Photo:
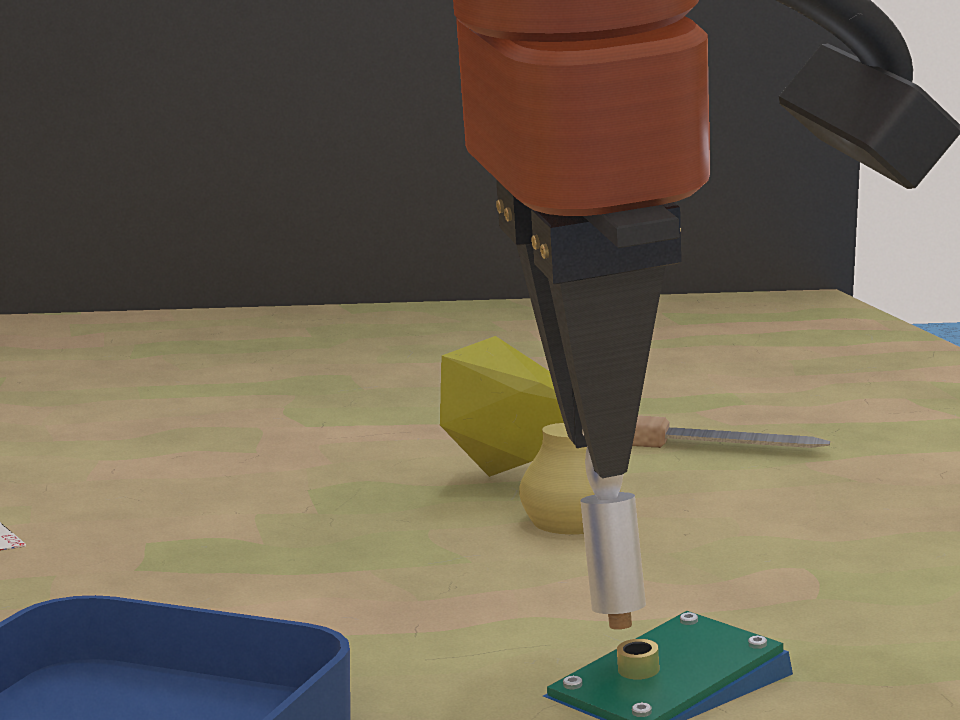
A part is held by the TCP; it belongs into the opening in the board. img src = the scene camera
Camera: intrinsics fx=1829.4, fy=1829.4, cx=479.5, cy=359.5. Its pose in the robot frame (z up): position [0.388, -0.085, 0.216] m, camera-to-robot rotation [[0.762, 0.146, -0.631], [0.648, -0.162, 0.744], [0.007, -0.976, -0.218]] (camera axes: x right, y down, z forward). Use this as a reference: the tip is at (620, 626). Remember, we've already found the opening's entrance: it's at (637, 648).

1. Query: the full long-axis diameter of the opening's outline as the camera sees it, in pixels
27 px
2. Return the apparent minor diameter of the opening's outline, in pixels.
12 px
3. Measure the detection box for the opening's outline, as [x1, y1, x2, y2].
[624, 642, 650, 654]
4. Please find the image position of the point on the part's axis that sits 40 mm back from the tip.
(607, 497)
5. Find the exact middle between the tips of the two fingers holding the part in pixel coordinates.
(597, 457)
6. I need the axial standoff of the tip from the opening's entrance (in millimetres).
2.6 mm
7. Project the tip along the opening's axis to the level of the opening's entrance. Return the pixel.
(621, 634)
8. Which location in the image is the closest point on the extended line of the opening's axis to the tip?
(636, 640)
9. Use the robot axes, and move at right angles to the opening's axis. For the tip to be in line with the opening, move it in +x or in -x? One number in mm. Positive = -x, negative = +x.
-9.6
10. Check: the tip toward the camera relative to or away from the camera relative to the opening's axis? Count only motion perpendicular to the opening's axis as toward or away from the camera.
away
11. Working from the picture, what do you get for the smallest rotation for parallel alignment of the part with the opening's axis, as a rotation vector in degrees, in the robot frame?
[7, 8, 1]
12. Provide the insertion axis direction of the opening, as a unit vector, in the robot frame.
[0.01, 0.12, -0.99]
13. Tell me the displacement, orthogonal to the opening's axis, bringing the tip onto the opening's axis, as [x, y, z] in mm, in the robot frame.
[9.6, -5.0, -0.5]
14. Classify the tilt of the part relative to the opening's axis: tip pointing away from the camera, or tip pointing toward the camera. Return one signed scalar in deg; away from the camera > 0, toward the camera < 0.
-11
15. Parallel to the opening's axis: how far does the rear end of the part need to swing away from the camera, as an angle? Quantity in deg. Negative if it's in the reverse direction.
-11
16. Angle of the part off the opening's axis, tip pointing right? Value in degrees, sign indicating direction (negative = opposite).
2
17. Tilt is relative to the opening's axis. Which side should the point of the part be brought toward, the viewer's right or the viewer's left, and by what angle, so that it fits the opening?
The viewer's left, 2°
